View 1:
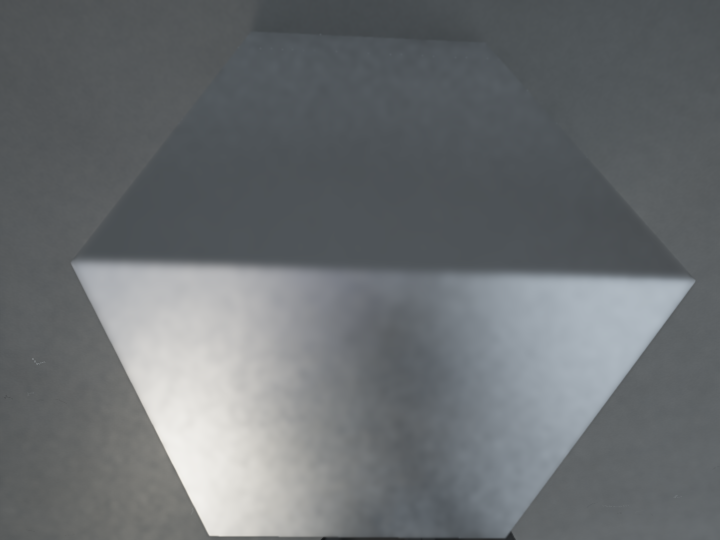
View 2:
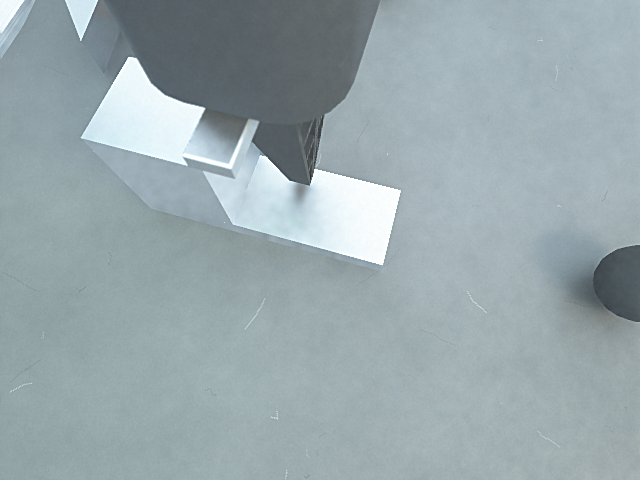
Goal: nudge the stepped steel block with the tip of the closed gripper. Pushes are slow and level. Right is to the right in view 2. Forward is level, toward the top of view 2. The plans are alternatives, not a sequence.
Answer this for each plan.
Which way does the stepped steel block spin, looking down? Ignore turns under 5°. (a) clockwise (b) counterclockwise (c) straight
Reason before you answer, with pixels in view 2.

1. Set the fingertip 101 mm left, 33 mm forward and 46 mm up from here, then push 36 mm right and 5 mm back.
Center of mass: [217, 167]
Path: [76, 61] to [152, 69]
Looking along the push, its line passes 26 mm left of the center of mass.
Pushing on the left turns it clockwise.
Answer: a

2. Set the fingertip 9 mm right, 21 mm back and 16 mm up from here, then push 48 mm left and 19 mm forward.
Center of mass: [217, 167]
Path: [317, 199] to [220, 164]
The line of the push goes through the center of mass.
That leaves almost no lever to turn it.
Answer: c

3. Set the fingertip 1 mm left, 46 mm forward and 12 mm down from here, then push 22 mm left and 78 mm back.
Center of mass: [217, 167]
Path: [302, 120] to [258, 240]
Looking along the push, its line passes 27 mm left of the center of mass.
Pushing on the left turns it clockwise.
Answer: a

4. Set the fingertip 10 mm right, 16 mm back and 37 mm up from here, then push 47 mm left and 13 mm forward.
Center of mass: [217, 167]
Path: [321, 166] to [216, 139]
The line of the push goes through the center of mass.
That leaves almost no lever to turn it.
Answer: c

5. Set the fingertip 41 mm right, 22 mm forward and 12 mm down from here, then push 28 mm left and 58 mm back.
Center of mass: [217, 167]
Path: [373, 153] to [326, 246]
Looking along the push, its line passes 65 mm left of the center of mass.
Pushing on the left turns it clockwise.
Answer: a
